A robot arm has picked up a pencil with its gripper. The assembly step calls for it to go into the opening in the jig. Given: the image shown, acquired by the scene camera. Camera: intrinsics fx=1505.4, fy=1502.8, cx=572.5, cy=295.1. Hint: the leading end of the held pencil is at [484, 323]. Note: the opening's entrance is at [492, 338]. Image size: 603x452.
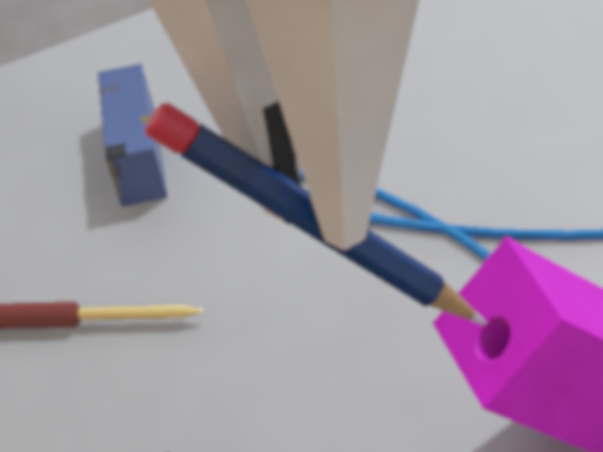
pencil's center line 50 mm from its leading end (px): [317, 219]
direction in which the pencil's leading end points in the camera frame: [0.74, 0.49, 0.46]
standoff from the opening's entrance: 7.9 mm
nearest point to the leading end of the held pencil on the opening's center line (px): [471, 328]
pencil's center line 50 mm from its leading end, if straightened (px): [332, 253]
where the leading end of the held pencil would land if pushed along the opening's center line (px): [506, 333]
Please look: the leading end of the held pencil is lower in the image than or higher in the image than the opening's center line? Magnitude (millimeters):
higher, 2.6 mm
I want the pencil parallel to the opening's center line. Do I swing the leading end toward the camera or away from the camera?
away
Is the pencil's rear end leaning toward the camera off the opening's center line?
no
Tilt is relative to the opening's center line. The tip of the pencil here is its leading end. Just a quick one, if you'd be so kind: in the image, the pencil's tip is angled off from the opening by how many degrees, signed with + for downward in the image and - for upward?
+7°
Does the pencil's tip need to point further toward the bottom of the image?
No
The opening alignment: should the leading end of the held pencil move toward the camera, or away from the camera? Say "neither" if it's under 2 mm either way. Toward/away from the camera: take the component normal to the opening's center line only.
away
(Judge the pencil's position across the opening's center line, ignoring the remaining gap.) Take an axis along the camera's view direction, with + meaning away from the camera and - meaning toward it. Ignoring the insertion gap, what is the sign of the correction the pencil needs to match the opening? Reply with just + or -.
+
